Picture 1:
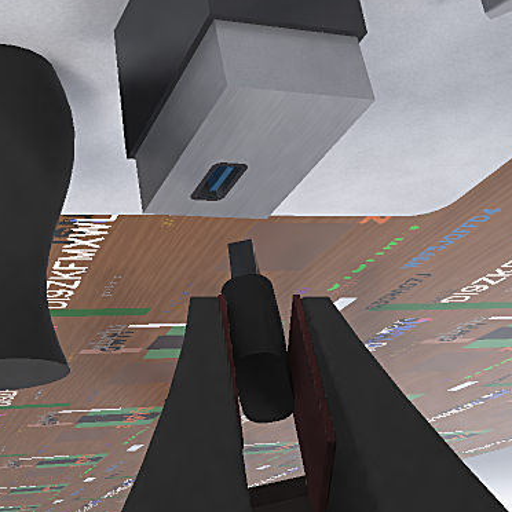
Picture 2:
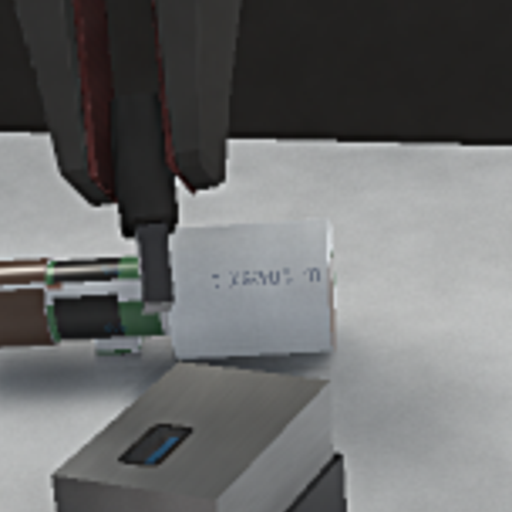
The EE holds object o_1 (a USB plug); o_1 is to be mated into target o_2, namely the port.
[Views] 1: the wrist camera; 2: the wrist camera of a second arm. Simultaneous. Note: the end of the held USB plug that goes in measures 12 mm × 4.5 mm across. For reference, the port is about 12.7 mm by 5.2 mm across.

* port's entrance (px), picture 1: [218, 182]
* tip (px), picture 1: [246, 265]
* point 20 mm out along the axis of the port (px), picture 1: [235, 273]
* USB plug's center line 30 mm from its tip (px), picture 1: [263, 386]
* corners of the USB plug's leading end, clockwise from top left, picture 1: [227, 242], [251, 237], [264, 287], [240, 291]
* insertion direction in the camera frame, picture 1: [-0.12, -0.87, 0.47]
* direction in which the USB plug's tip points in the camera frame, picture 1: [0.00, -0.57, 0.82]
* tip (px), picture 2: [159, 307]
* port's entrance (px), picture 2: [156, 445]
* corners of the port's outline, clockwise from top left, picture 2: [124, 459], [159, 426], [187, 430], [152, 464]
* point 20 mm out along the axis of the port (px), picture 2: [145, 326]
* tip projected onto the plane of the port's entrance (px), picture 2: [169, 430]
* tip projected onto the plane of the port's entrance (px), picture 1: [227, 168]

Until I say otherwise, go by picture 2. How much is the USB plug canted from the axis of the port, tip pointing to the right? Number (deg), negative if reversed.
1.3

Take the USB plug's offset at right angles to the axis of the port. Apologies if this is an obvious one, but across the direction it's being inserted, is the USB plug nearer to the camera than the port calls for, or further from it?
further

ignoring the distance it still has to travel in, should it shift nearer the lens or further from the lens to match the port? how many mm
nearer the lens, 5.1 mm

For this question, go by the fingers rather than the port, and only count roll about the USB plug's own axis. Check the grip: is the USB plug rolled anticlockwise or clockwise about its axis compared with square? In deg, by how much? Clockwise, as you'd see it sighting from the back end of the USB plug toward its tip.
anticlockwise, 15.1 degrees

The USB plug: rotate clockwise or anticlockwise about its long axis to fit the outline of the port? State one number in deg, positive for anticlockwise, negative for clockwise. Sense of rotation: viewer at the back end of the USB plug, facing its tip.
-31.8

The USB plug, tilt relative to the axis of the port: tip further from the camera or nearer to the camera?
nearer

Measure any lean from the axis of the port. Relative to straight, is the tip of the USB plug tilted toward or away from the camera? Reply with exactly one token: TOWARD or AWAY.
TOWARD

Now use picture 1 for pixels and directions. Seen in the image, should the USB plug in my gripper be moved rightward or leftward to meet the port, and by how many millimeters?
Leftward, 2.3 mm
